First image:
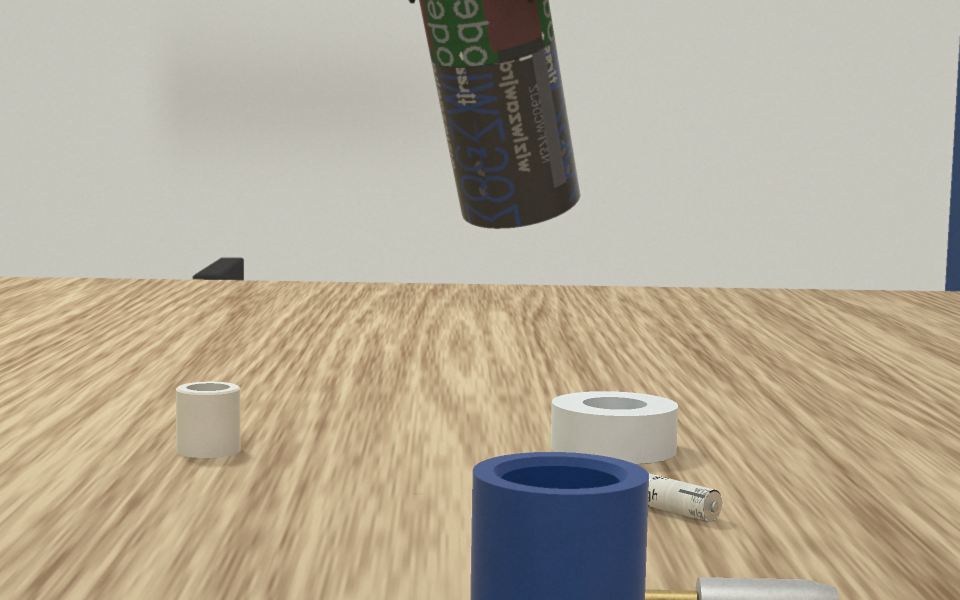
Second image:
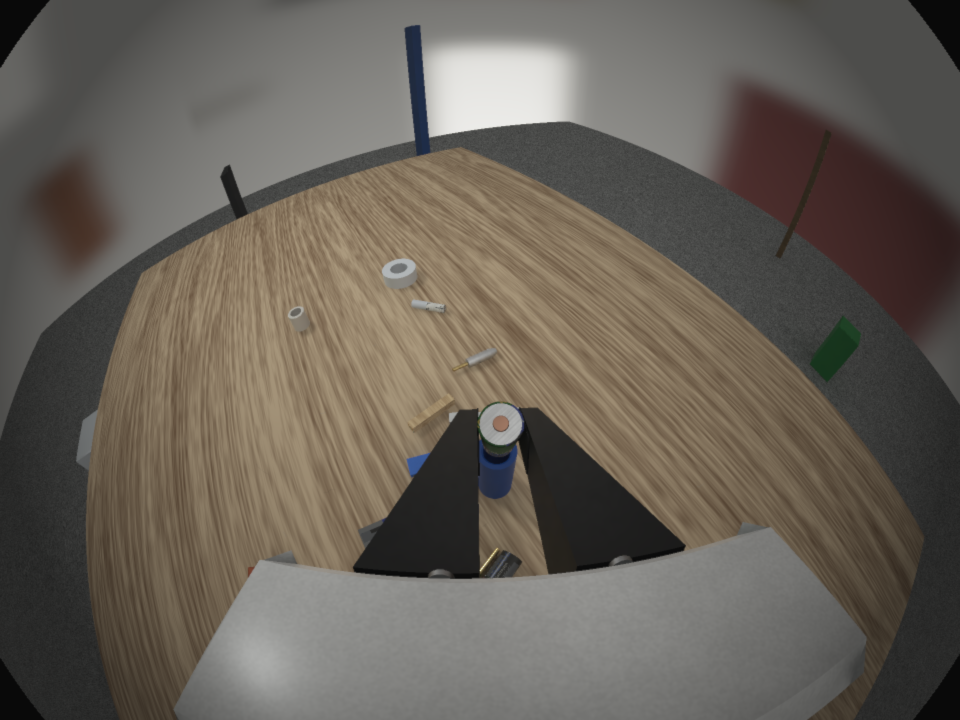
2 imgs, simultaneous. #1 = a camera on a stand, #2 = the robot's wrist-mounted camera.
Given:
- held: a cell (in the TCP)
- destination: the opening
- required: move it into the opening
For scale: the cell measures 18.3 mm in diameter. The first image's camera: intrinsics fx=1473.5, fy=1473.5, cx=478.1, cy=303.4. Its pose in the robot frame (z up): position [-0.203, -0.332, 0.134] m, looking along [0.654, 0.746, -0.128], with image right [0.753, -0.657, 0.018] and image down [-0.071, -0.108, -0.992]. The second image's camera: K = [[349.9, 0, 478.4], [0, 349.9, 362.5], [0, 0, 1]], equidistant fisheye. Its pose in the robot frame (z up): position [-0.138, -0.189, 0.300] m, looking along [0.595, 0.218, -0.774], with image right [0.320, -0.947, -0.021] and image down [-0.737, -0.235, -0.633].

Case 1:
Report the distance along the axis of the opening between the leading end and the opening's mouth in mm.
44.4 mm
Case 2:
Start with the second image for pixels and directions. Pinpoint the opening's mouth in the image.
(496, 450)
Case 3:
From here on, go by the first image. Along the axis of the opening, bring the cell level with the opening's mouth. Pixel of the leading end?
(515, 490)
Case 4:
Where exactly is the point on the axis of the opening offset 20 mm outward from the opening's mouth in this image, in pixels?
(563, 351)
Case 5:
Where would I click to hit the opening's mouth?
(560, 471)
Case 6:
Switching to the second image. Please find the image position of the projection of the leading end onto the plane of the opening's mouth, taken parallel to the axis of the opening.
(496, 470)
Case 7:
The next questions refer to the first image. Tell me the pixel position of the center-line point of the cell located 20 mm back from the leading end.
(498, 80)
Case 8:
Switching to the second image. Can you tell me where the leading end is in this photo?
(498, 441)
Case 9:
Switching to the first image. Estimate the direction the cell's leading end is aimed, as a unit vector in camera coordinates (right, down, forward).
[0.18, 0.89, 0.41]
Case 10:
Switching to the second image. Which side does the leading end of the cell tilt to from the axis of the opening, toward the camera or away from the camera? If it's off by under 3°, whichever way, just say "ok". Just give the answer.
away
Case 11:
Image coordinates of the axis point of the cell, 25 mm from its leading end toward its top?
(499, 436)
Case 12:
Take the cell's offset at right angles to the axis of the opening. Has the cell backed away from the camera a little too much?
No
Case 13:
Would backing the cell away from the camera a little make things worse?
No
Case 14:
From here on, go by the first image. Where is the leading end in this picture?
(521, 206)
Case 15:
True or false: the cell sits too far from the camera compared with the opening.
False
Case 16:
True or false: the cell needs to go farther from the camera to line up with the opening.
True
